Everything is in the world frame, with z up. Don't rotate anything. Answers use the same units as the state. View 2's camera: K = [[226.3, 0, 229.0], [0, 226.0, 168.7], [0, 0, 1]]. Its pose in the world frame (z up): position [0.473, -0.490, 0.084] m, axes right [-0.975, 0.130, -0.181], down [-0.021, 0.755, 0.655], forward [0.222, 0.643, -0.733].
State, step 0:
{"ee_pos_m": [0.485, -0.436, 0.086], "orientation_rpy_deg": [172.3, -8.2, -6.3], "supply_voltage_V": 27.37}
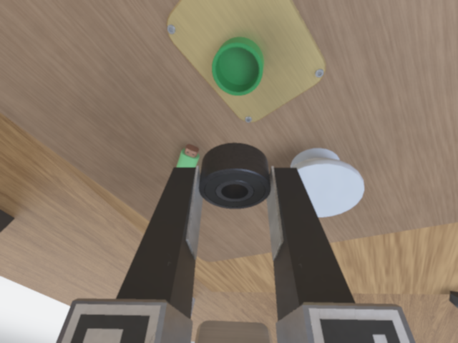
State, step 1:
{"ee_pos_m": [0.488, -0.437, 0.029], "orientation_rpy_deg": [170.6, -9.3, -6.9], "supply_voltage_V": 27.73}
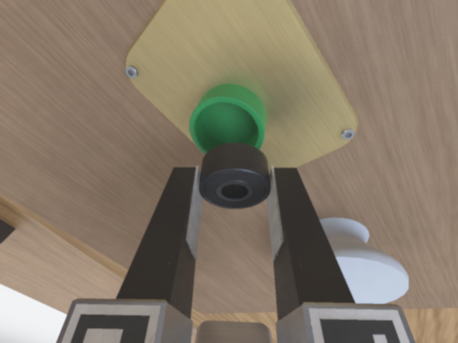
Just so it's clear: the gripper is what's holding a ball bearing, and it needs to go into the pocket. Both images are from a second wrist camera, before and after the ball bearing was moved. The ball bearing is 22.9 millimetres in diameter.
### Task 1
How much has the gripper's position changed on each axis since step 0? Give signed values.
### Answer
[0.003, -0.001, -0.057]
